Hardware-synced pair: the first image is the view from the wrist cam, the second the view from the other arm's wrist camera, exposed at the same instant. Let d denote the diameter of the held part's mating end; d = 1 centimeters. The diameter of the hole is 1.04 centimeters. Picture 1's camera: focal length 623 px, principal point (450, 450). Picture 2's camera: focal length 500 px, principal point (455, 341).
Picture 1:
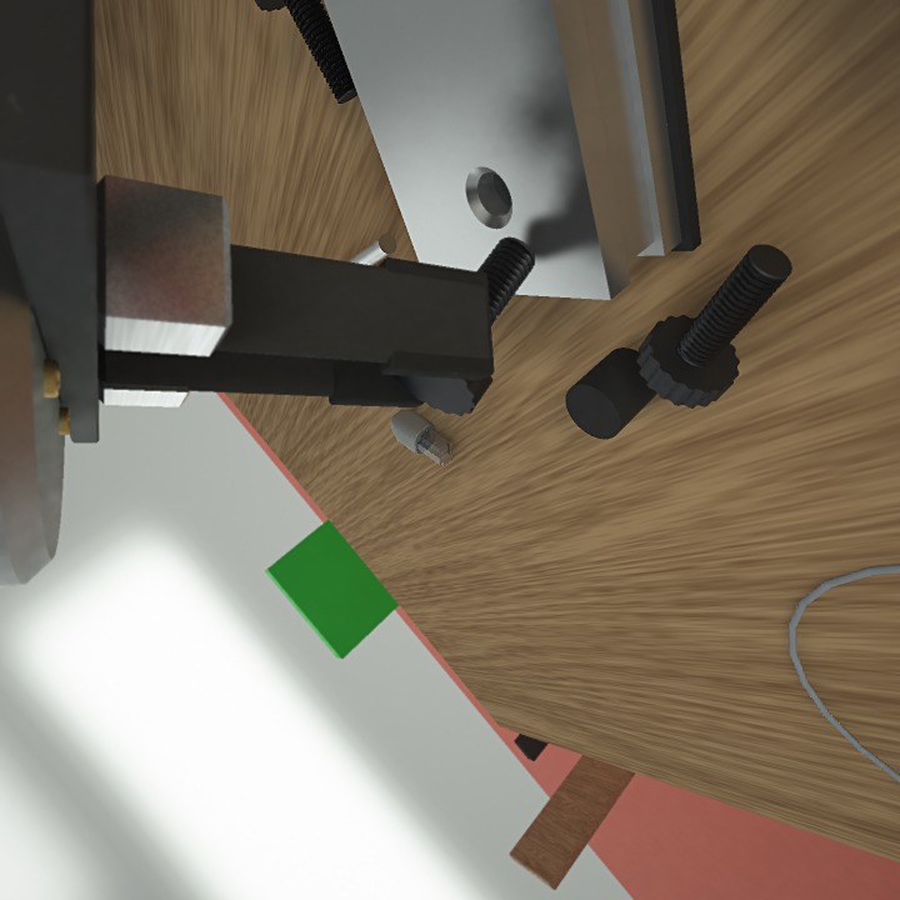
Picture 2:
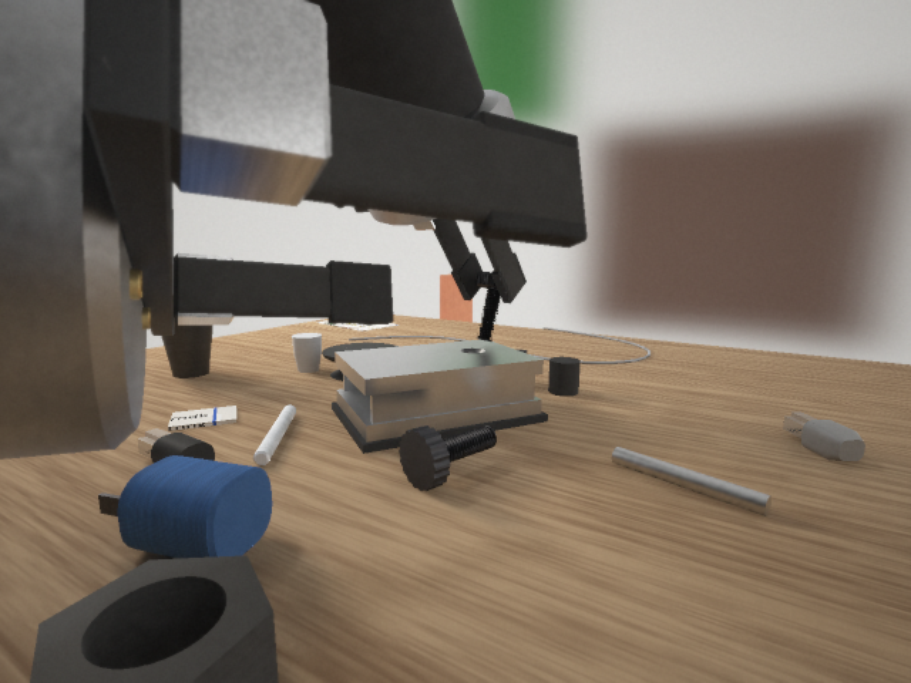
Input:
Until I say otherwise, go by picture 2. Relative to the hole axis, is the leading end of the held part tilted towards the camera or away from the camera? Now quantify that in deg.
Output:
towards, 11 degrees
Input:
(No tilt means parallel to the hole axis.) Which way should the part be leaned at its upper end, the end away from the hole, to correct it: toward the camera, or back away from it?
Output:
Toward the camera
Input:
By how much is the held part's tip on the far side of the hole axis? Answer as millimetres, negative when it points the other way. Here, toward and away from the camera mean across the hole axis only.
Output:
+13
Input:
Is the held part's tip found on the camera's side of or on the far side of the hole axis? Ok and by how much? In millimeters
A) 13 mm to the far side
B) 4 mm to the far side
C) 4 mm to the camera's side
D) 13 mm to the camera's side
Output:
A
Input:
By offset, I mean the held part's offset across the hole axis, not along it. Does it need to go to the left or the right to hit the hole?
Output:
left
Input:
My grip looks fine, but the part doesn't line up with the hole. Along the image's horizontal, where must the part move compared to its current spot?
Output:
To the left of it.
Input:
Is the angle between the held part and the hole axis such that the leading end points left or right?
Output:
left
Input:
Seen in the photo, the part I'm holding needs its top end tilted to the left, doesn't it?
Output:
Yes
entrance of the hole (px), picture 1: (488, 198)
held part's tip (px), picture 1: (517, 253)
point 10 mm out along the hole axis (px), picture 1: (459, 216)
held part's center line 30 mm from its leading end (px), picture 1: (447, 348)
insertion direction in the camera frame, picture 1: [0.69, -0.58, 0.44]
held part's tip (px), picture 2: (484, 340)
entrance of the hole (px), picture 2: (472, 350)
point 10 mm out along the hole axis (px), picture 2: (473, 333)
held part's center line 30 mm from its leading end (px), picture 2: (494, 290)
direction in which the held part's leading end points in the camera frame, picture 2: [-0.21, 0.98, 0.01]
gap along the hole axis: 4 mm
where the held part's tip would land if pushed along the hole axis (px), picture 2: (483, 346)
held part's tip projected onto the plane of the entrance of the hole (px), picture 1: (527, 246)
